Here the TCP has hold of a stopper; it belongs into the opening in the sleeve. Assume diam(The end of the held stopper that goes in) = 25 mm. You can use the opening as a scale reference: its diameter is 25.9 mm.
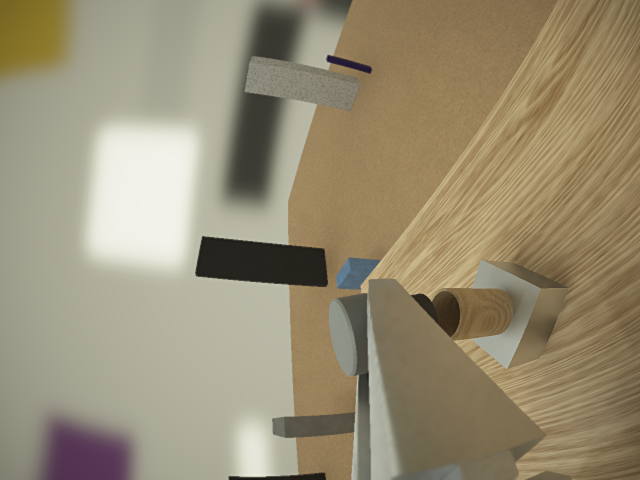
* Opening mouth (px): (443, 314)
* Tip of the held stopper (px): (423, 317)
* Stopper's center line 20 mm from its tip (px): (387, 327)
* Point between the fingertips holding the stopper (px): (376, 314)
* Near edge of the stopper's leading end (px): (437, 317)
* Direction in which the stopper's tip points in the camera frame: [0.97, -0.12, 0.23]
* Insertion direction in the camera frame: [0.96, 0.10, 0.26]
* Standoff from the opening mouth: 0.0190 m
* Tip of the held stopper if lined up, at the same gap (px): (415, 315)
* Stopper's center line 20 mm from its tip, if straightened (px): (388, 318)
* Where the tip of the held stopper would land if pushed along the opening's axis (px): (452, 316)
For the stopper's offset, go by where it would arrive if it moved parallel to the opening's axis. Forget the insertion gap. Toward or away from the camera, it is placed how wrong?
Too much toward the camera
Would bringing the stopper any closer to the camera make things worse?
Yes
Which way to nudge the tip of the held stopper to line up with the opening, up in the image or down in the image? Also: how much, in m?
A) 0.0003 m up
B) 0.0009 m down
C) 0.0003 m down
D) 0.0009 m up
D
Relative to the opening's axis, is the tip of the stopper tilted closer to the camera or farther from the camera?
Closer
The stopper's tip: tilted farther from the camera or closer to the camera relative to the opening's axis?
Closer
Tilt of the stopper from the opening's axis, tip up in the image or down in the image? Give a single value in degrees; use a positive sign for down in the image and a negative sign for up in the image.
-12
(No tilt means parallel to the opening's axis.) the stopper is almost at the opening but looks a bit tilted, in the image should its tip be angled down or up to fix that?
its tip should be angled down.
